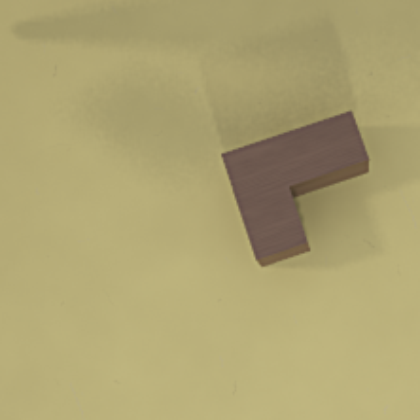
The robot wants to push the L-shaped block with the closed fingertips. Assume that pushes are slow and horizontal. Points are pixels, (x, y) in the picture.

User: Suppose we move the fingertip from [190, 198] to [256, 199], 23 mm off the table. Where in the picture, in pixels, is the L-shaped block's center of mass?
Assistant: [290, 182]

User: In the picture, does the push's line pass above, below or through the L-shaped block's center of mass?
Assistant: Below it

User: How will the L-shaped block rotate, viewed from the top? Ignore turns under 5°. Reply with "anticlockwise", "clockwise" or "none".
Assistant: anticlockwise
